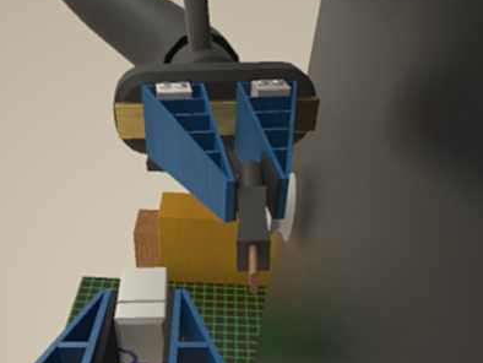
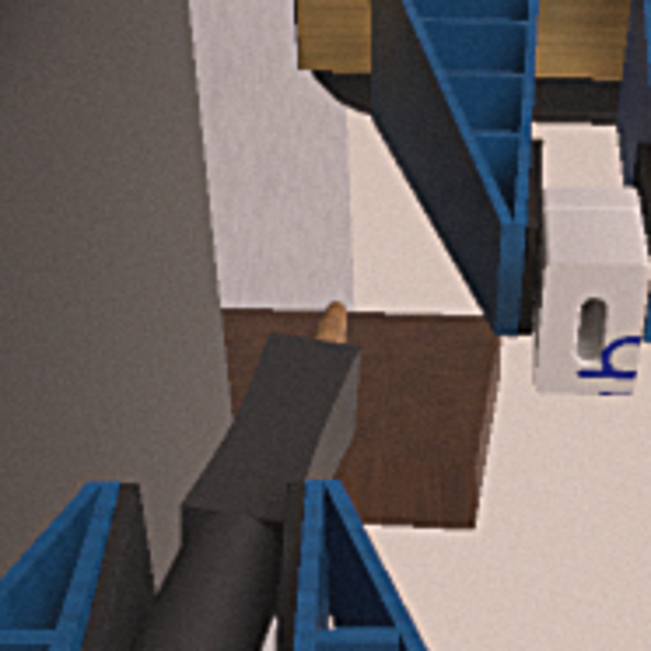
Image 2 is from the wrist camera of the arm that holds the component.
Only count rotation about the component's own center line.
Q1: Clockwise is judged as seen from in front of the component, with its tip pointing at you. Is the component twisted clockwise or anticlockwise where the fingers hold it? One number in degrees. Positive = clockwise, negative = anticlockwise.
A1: -5
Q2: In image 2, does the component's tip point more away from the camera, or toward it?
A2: Away
